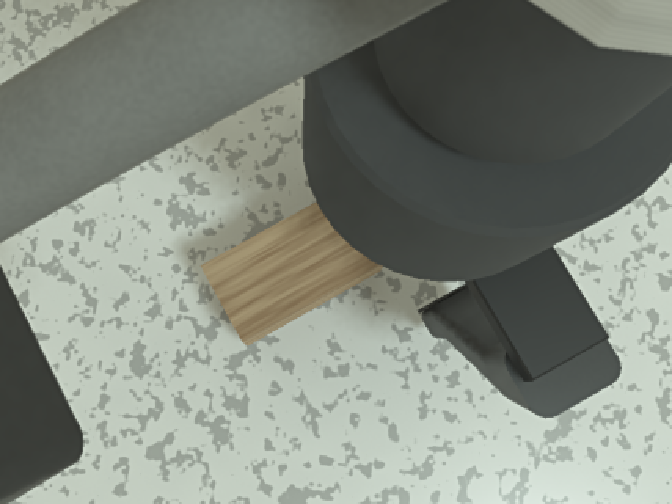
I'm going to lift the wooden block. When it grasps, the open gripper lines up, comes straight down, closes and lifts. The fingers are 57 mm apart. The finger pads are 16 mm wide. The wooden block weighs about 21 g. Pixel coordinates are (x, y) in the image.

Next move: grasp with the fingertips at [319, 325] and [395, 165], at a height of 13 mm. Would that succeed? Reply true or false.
false
